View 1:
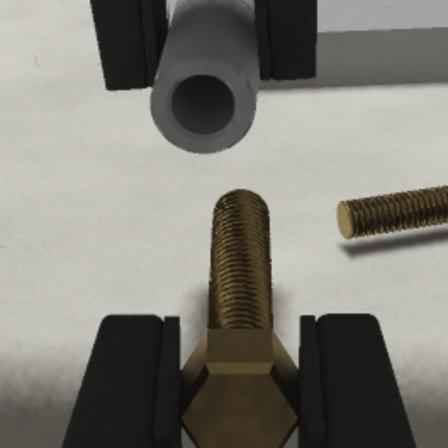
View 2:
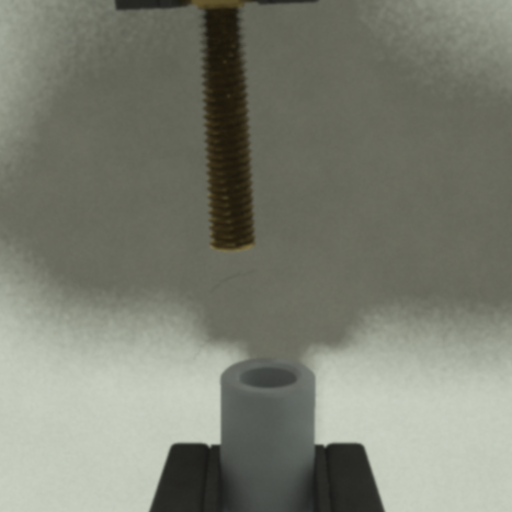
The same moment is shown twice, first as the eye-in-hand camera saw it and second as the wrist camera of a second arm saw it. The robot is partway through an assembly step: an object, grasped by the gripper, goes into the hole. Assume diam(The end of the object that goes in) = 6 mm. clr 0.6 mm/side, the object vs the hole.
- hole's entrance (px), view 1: [202, 106]
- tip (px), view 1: [240, 213]
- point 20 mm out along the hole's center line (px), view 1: [187, 184]
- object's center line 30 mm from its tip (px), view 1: [239, 376]
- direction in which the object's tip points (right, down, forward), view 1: [-0.01, -0.30, 0.95]
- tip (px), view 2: [232, 245]
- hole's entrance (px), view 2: [268, 374]
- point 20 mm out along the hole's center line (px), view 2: [268, 218]
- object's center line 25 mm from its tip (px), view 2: [222, 47]
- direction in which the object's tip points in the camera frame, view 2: [0.04, 0.97, 0.22]
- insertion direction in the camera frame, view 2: [-0.01, 0.97, 0.23]
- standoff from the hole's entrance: 15.0 mm
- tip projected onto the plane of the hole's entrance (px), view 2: [233, 356]
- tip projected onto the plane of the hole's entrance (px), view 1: [247, 153]
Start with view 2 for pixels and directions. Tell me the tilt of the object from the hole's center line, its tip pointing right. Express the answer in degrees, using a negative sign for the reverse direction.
3
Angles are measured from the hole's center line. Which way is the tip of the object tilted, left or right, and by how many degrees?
Right, 3 degrees
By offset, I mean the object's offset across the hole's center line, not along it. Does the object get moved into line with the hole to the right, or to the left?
right
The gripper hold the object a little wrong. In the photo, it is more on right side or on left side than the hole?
Left side
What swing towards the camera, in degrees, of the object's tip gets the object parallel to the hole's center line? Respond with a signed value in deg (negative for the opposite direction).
0
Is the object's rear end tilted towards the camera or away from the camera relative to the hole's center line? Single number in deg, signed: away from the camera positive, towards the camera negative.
0
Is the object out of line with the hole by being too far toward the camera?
No
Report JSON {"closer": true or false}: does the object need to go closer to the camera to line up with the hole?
{"closer": true}
